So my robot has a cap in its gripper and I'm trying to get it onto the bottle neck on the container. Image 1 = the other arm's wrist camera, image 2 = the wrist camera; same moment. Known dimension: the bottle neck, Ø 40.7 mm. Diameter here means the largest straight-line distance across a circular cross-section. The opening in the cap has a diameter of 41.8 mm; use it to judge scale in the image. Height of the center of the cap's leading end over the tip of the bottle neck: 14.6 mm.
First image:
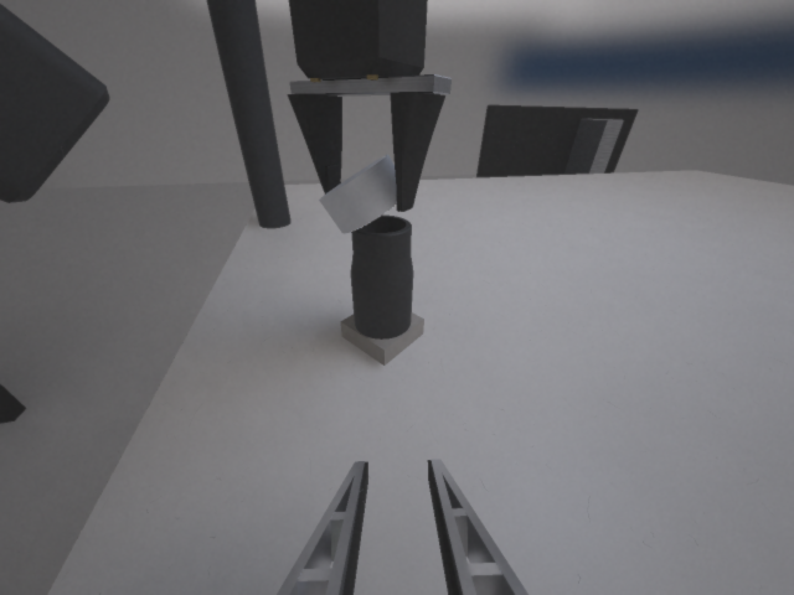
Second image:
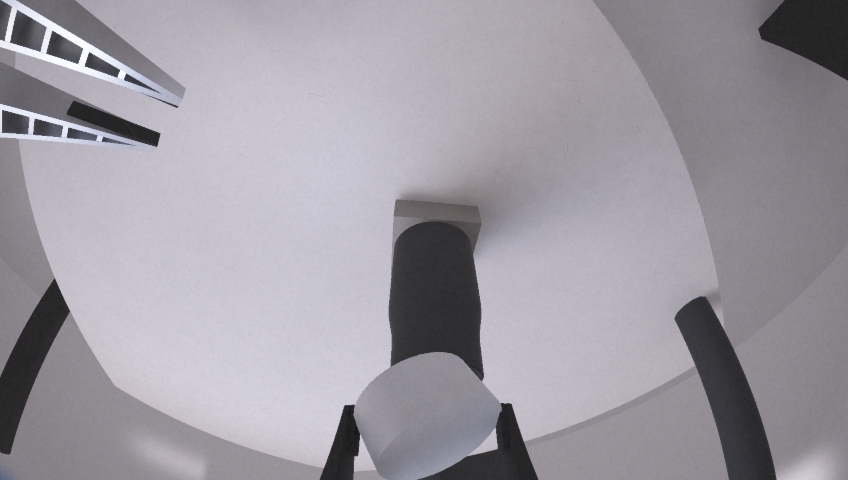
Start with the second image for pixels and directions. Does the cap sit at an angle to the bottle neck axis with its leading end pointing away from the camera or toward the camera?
away

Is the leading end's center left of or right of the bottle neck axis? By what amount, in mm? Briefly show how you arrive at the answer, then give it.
Leading end at [413, 398], bottle neck at [436, 382]
Gap along the axis ≈ 14.6 mm
Pushed straight on, it lands at [414, 363]
Its miss has a component of 22.4 px left
Scale that way ≈ 2.47 px/mm
Offset = 22.4 / 2.47 = 9.1 mm
=> left, 9.1 mm

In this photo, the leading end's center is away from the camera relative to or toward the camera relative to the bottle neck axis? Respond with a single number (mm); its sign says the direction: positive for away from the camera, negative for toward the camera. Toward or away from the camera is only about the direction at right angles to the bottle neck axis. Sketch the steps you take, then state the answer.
The second image: leading end at [413, 398], bottle neck at [436, 382]
The first image: leading end at [374, 211], bottle neck at [381, 223]
Let g be the gap along the axis, d the offset away from the second image's camera, and s the offset to the right in the second image
s ≈ -9.0 mm
In the second image it looks 6.1 mm out along the axis: 0.92 g + 0.39 d + 0.01 s = 6.1
In the first image it looks -4.2 mm across the axis (right is positive): 0.61 d - 0.79 s = -4.2
Solving: g = 14.6 mm, d = -18.5 mm
=> -18.5

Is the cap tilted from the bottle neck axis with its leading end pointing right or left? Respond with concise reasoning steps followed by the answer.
Leading end at [413, 398]
20 mm back along its center line: [441, 440]
If it were straight, that would be at [413, 452]
The difference has a component of 27.9 px right
At about 3.09 px/mm, that's 27.9 / 3.09 = 9.0 mm
Its tail end leans asin(9.0 / 20) = 27° that way, so its leading end points left
=> left

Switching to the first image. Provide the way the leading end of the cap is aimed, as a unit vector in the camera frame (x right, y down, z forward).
[0.50, 0.75, 0.42]

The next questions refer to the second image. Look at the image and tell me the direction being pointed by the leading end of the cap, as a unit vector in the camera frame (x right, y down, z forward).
[-0.45, -0.37, 0.81]

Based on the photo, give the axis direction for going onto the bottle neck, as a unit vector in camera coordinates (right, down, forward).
[0.00, -0.66, 0.75]

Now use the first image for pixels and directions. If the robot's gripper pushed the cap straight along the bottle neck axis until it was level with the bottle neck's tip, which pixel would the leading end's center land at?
[374, 235]

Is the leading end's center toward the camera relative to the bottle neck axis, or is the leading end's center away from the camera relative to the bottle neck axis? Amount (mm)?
toward, 20.2 mm
